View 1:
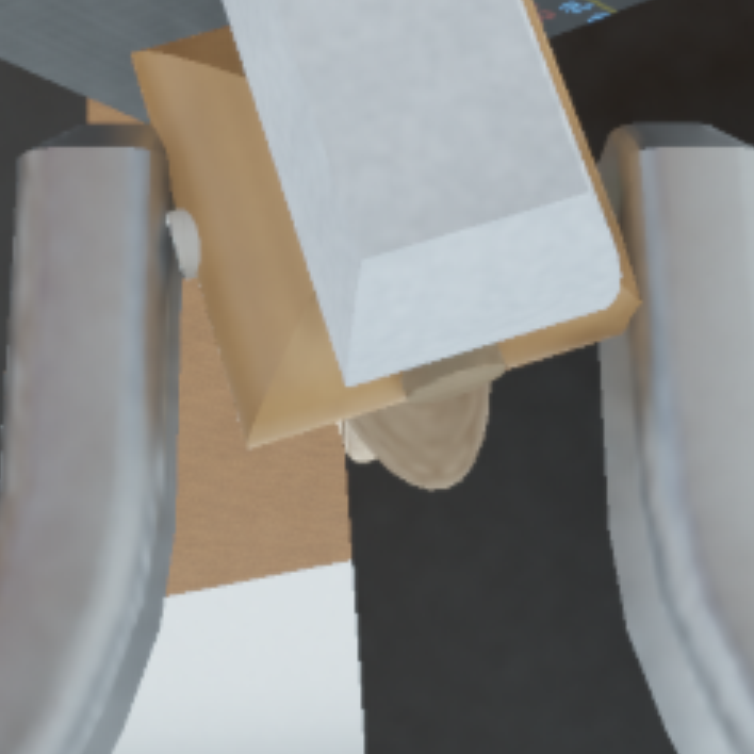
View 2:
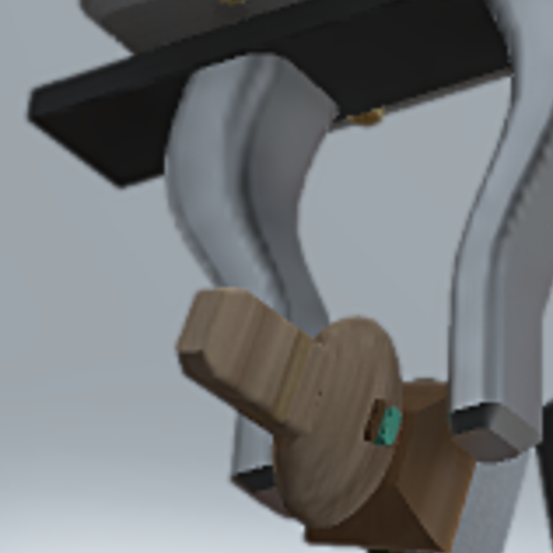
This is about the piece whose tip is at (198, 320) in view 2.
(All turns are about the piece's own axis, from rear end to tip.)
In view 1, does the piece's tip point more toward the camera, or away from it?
away
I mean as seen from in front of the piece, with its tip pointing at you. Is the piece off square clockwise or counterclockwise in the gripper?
clockwise
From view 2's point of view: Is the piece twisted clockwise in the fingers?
yes
